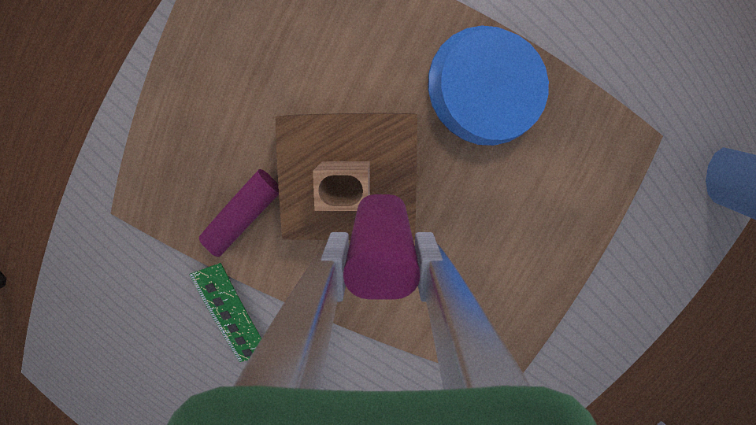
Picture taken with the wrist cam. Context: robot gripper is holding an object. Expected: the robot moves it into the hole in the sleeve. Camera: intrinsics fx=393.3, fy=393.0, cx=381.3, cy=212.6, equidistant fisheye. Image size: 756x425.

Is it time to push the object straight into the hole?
No. Shift the object 23.7 mm to the left and 2.5 mm toward the top of the picture. Then slide it straight in.
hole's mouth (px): (340, 190)
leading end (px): (381, 210)
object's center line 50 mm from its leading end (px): (381, 246)

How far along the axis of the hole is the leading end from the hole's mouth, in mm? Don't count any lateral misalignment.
Can't tell exactly when looking along the axis: roughly 29 to 53 mm. A side view would help.
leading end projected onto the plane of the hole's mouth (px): (381, 195)
